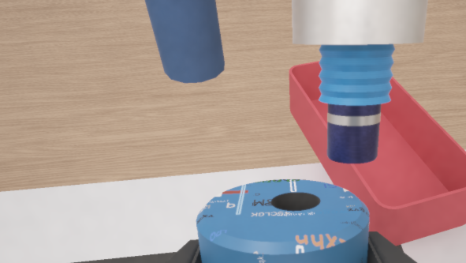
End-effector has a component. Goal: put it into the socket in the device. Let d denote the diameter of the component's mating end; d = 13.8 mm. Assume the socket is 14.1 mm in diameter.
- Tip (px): (352, 156)
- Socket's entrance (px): (295, 201)
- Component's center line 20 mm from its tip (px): (355, 79)
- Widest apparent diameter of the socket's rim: 50 px
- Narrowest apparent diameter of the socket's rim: 19 px
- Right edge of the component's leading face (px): (375, 156)
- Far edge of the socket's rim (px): (297, 192)
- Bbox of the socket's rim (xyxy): [270, 192, 320, 211]
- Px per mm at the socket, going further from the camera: 1.4
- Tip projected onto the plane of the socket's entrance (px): (350, 197)
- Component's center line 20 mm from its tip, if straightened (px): (354, 79)

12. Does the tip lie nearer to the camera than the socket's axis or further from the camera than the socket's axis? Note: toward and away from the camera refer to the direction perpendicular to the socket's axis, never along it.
Further

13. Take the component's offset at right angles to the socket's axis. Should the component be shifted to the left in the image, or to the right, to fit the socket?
It should be shifted to the left.
